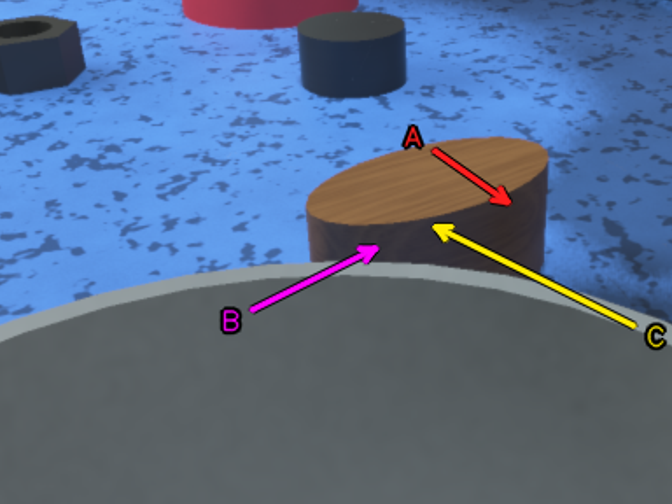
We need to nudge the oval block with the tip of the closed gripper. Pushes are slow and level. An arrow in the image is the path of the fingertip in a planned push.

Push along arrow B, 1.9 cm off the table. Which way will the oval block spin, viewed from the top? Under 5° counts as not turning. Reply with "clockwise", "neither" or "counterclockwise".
neither
